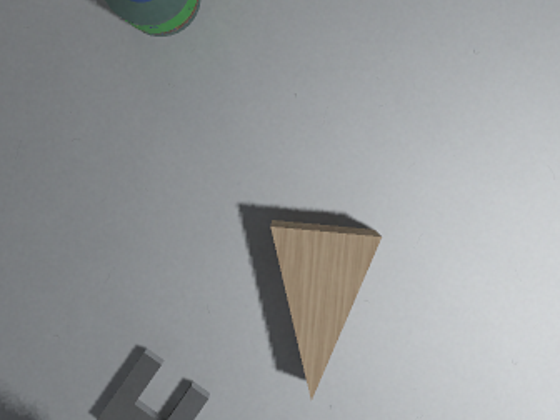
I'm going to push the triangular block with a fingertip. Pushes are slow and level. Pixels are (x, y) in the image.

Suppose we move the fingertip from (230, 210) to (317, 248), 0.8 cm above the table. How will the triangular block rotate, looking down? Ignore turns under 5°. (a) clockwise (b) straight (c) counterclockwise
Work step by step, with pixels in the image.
In the image, it goes mostly right.
The center of mass is at (320, 282).
The push's line passes above the center of mass.
Pushing right, above the center of mass, turns it clockwise.
Answer: a
